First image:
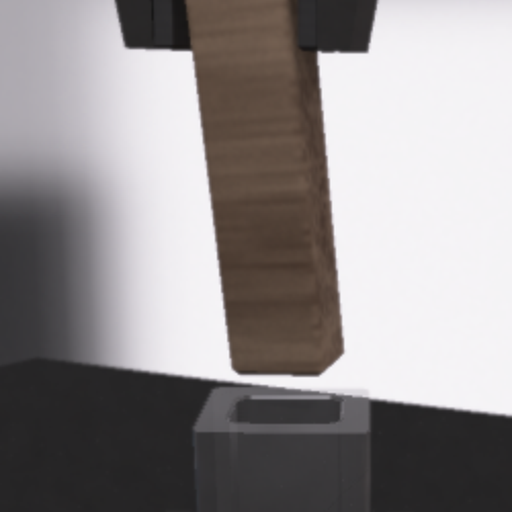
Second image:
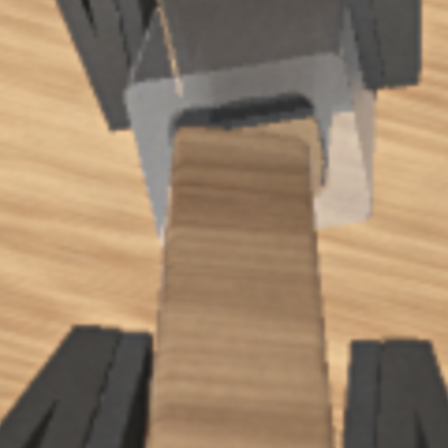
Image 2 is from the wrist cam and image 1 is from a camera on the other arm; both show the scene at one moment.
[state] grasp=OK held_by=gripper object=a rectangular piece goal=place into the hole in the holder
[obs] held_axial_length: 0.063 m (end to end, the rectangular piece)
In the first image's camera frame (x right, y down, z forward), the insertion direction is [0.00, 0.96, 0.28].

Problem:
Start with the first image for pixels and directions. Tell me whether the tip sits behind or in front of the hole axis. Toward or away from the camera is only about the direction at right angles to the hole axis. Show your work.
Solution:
The first image: tip at (289, 366), hole at (286, 408)
The second image: tip at (238, 173), hole at (249, 153)
Let g be the gap along the axis, d the offset away from the first image's camera, and s the offset to the right in the first image
s ≈ 0.5 mm
In the first image it looks 5.3 mm out along the axis: 0.95 g + 0.32 d = 5.3
In the second image it looks 2.0 mm out along the axis: 0.42 g + 0.82 d + 0.4 s = 2.0
Solving: g = 5.8 mm, d = -0.8 mm
Final answer: in front
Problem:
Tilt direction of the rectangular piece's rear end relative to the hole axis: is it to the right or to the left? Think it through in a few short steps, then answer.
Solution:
Tip at (289, 366)
30 mm back along its center line: (263, 124)
If it were straight, that would be at (284, 123)
The difference has a component of 21.4 px to the left
At about 8.49 px/mm, that's 21.4 / 8.49 = 2.5 mm
Its rear end leans asin(2.5 / 30) = 5° that way, so its tip points to the right
Final answer: left
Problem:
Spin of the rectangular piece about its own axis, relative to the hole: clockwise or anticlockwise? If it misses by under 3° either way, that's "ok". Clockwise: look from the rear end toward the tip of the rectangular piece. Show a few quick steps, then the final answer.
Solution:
Across its tip, its midline runs from (250, 366) to (329, 367)
Matched to the hole, that would run from (246, 370) to (332, 363)
So it's rolled about 18° clockwise
Final answer: clockwise
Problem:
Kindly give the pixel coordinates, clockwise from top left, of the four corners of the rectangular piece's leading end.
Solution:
(237, 375), (261, 357), (339, 358), (319, 376)
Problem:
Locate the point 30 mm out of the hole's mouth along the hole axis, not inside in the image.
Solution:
(281, 172)
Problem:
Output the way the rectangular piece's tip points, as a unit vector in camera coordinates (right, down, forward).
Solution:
[0.09, 0.95, 0.28]
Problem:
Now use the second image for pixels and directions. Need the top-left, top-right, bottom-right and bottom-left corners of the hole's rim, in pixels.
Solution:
(168, 115), (309, 93), (329, 191), (191, 212)
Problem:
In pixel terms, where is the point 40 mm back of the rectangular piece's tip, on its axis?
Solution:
(237, 393)
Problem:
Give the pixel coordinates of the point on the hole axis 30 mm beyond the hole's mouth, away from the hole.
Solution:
(221, 305)
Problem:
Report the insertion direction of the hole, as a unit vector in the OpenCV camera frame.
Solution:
[0.02, -0.38, 0.93]
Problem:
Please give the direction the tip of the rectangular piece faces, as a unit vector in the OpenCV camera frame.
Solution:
[-0.07, -0.36, 0.93]
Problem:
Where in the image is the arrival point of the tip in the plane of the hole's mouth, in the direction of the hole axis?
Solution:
(243, 147)
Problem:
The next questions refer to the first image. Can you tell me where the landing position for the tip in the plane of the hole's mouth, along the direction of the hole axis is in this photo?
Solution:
(290, 410)
